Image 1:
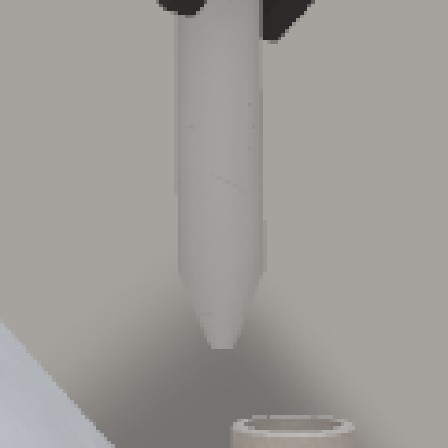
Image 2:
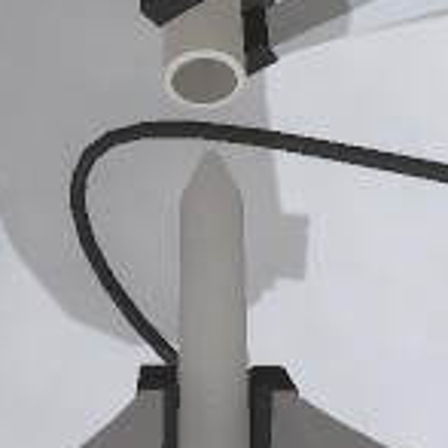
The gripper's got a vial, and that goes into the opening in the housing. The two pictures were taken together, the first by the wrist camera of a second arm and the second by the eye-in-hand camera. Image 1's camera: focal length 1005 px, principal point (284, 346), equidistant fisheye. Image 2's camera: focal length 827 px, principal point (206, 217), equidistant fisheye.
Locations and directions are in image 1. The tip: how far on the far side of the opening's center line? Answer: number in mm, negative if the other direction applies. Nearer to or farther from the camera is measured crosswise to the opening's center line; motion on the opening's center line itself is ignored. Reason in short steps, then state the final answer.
Image 1: tip at (222, 348), opening at (293, 423)
Image 2: tip at (211, 154), opening at (204, 81)
Let g be the gap along the axis, d the offset away from image 1's camera, and s the offset to the right in image 1
s ≈ -9.5 mm
In image 1 it looks 10.1 mm out along the axis: 0.99 g + 0.16 d + 0.01 s = 10.1
In image 2 it looks 0.9 mm across the axis (right is positive): -0.83 d - 0.56 s = 0.9
Solving: g = 9.4 mm, d = 5.3 mm
=> 5.3

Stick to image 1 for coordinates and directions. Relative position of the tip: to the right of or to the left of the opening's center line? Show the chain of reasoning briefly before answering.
Tip at (222, 348), opening at (293, 423)
Gap along the axis ≈ 9.5 mm
Pushed straight in, it lands at (222, 417)
Its miss has a component of 70.9 px to the left
Scale that way ≈ 7.49 px/mm
Offset = 70.9 / 7.49 = 9.5 mm
=> left

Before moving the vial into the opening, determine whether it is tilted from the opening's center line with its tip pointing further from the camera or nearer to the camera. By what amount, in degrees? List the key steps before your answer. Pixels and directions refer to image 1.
If it were straight, the vial would be seen about 85° from end-on
It's seen about 87° from end-on
Its back end leans 87 - 85 = 2° further from the camera, so its tip points nearer to the camera
=> nearer, 2°
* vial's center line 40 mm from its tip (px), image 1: (218, 60)
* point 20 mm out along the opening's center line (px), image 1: (294, 271)
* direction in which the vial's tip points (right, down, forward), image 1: [0.02, 1.00, 0.04]
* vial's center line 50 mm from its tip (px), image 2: (213, 398)
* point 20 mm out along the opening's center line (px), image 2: (206, 162)
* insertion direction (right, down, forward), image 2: [-0.02, -0.82, 0.57]
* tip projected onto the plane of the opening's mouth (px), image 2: (210, 118)
